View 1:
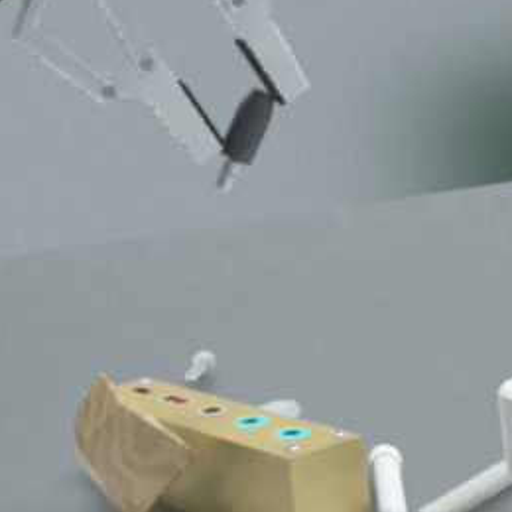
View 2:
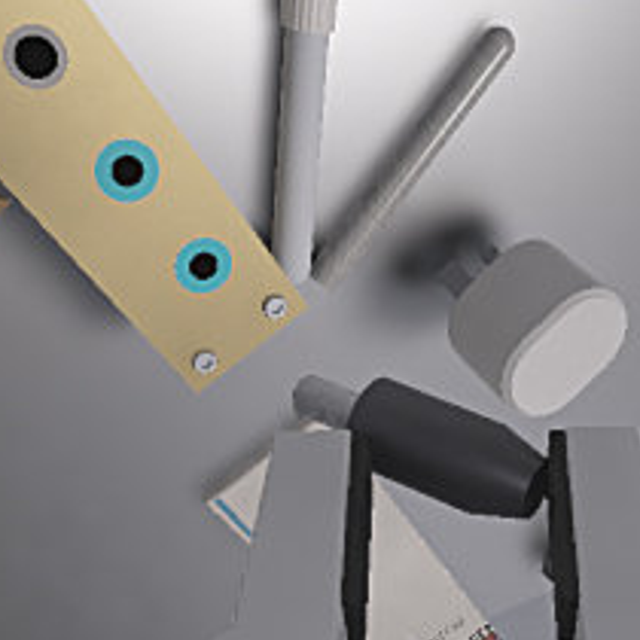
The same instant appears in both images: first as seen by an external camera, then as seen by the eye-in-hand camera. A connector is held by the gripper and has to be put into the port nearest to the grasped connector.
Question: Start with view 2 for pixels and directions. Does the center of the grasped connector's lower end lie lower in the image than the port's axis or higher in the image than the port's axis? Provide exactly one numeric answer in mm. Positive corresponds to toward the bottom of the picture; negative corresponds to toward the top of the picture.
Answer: -1
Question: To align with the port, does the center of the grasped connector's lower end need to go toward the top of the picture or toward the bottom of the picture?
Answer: down
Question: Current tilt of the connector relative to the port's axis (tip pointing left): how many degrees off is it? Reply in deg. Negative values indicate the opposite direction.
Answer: 31
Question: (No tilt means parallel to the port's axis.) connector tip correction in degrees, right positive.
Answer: 31
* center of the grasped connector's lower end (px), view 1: (221, 188)
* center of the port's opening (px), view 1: (250, 421)
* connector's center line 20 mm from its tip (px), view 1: (245, 133)
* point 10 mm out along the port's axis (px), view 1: (246, 392)
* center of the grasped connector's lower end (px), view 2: (300, 392)
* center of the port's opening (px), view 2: (127, 171)
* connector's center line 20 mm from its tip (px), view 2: (431, 446)
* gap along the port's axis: 79 mm
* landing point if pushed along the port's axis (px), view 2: (126, 163)
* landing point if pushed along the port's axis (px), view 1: (249, 420)
